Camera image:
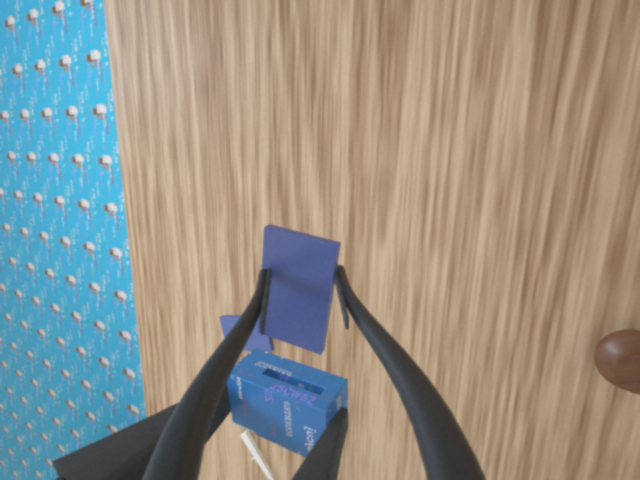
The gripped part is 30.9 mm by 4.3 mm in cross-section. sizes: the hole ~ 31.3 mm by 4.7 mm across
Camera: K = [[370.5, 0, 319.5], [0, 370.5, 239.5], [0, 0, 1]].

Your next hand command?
Tilt the gripped part's rear end 8° left and 4° away from the camera, pivoting on its tip. Turn it 7° clockwise, as seen from its rear end. Then slide it straight in.
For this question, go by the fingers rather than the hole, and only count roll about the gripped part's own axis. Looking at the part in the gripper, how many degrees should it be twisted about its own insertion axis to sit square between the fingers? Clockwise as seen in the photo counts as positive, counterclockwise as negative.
-25°
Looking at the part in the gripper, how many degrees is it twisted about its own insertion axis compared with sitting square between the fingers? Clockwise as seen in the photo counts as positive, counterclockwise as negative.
25°
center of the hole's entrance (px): (292,380)
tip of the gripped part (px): (290,341)
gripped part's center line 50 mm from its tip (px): (301,238)
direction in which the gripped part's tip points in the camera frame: [-0.12, 0.91, 0.40]
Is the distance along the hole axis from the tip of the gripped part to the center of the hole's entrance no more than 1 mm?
no
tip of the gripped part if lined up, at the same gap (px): (290,341)
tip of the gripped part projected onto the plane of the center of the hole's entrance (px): (293,380)
